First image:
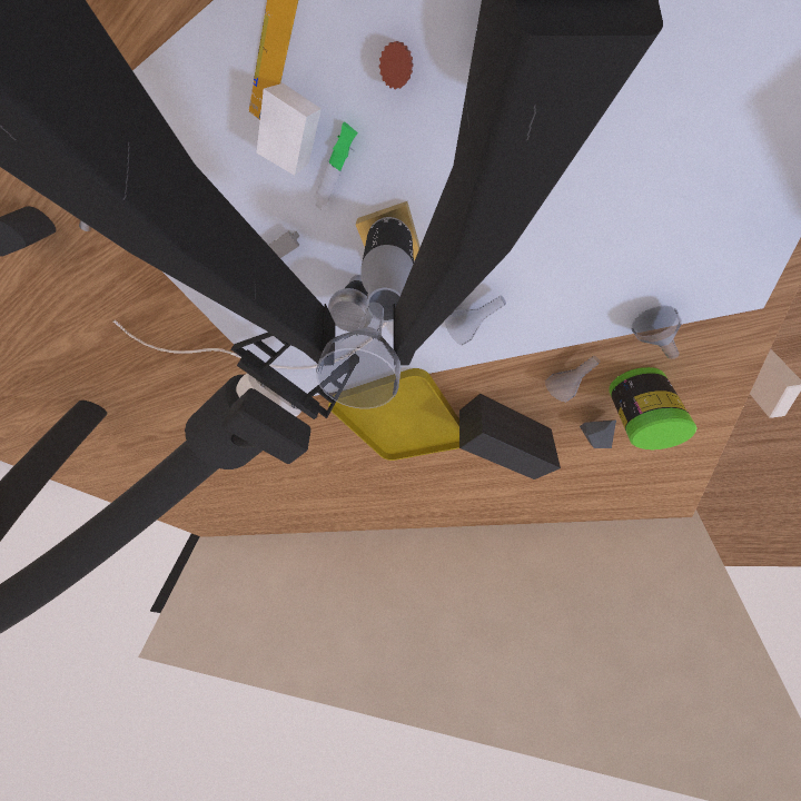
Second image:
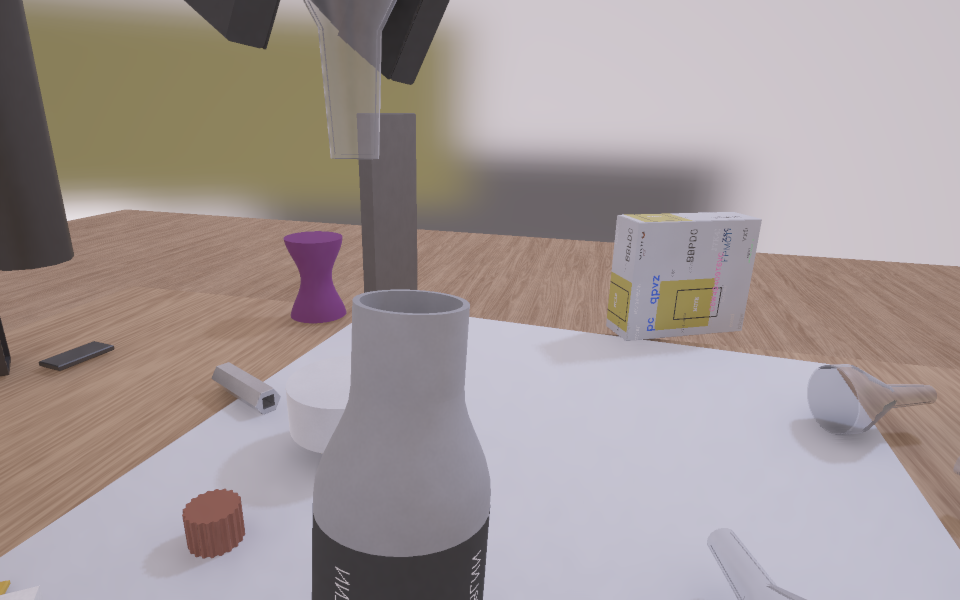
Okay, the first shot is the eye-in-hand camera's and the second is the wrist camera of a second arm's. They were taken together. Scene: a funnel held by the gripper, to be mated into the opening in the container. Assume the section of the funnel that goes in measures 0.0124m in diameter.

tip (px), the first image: (375, 310)
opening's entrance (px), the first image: (385, 305)
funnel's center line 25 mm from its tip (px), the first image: (368, 337)
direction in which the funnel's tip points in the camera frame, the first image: [0.08, -0.74, 0.67]
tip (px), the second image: (355, 158)
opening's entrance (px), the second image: (411, 301)
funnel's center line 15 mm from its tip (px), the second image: (352, 81)
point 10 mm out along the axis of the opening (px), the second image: (413, 253)
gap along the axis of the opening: 28 mm
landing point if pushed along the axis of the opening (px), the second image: (352, 292)
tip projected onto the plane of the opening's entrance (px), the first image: (377, 284)
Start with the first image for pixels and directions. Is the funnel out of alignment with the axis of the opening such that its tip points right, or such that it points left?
right
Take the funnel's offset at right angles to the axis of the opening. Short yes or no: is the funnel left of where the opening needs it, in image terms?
Yes
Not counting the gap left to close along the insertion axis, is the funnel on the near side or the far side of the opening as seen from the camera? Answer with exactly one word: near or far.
near
